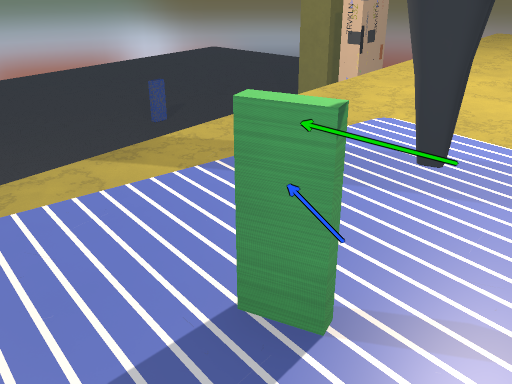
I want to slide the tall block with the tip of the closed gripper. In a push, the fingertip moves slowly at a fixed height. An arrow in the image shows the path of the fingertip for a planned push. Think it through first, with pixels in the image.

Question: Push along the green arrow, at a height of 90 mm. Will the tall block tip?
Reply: Center of mass: [286, 216]
Path: [456, 163] to [302, 123]
The push is 90 mm up, and the edge of the base is 21 mm past the center of mass.
Tipping takes table friction over about 0.2, and most tables have more.
Answer: Yes.
